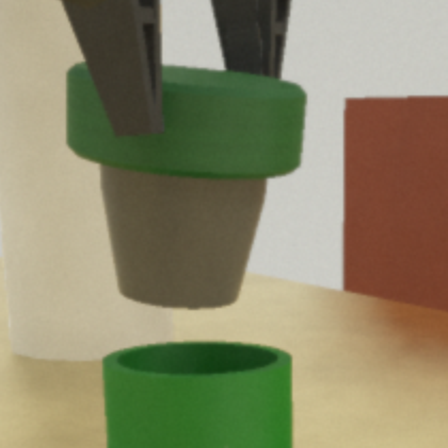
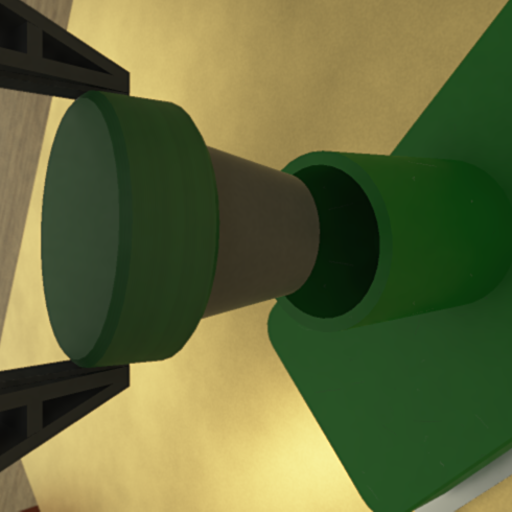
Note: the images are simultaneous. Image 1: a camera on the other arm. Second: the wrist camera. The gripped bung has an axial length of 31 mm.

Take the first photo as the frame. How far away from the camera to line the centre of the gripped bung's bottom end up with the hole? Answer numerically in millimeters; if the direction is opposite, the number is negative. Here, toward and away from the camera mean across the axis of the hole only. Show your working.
The first photo: leading end at (178, 293), hole at (197, 357)
The second photo: leading end at (280, 234), hole at (317, 241)
Let g be the gap along the axis, d the offset away from the first photo's camera, and s the offset to the right in the first photo
s ≈ -2.5 mm
In the first photo it looks 9.7 mm out along the axis: 0.98 g + 0.19 d = 9.7
In the second photo it looks -1.4 mm across the axis (down is positive): 0.92 d + 0.39 s = -1.4
Solving: g = 10.0 mm, d = -0.5 mm
So: 0.5
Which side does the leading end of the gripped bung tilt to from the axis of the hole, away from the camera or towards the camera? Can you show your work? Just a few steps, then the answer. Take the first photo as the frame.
If it were straight, the gripped bung would be seen about 82° from end-on
It's seen about 76° from end-on
Its tail end leans 82 - 76 = 6° towards the camera, so its leading end points away from the camera
So: Away
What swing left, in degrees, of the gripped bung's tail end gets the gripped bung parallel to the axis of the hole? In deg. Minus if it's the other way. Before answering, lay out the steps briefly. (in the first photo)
Leading end at (178, 293)
30 mm back along its center line: (188, 82)
If it were straight, that would be at (171, 80)
The difference has a component of 17.8 px right
At about 7.17 px/mm, that's 17.8 / 7.17 = 2.5 mm
Its tail end leans asin(2.5 / 30) = 5° that way, so its leading end points left
So: 5
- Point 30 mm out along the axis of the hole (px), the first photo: (191, 154)
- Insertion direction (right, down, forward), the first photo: [0.00, 0.95, 0.32]
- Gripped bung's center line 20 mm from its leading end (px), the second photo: (156, 230)
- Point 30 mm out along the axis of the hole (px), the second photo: (157, 252)
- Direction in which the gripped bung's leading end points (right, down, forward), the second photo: [0.85, 0.03, 0.52]
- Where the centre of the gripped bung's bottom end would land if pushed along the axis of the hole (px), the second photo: (326, 231)
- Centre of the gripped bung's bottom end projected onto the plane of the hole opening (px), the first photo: (181, 358)
